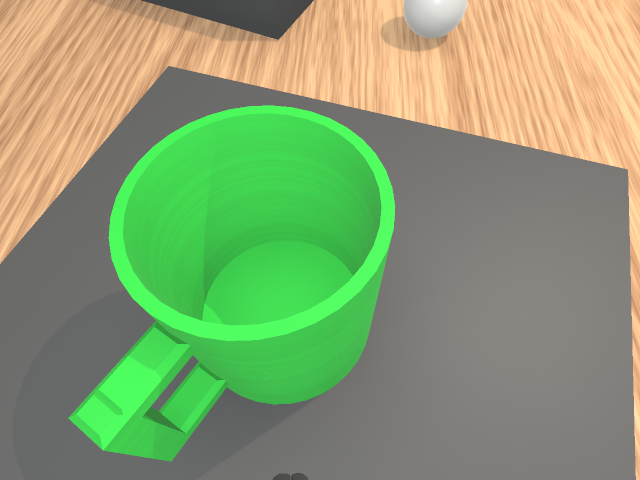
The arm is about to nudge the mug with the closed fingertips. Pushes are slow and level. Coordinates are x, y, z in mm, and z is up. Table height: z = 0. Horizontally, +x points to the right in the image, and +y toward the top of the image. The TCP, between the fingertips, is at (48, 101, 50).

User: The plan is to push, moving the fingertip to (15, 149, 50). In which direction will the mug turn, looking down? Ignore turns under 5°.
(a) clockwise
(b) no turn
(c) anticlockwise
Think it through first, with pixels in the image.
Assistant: The push goes from (291, 479) to (187, 295).
In the image, it goes mostly up.
The center of mass is at (263, 291). Projected to the push's height, it's at (256, 269).
The push's line passes left of the center of mass.
Pushing up, left of the center of mass, turns it clockwise.
Answer: a

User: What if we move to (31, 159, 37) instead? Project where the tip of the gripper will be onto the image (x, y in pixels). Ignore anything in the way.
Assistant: (250, 285)

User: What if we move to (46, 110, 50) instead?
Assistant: (283, 435)

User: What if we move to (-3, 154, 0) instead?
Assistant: (183, 332)

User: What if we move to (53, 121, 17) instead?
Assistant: (316, 410)
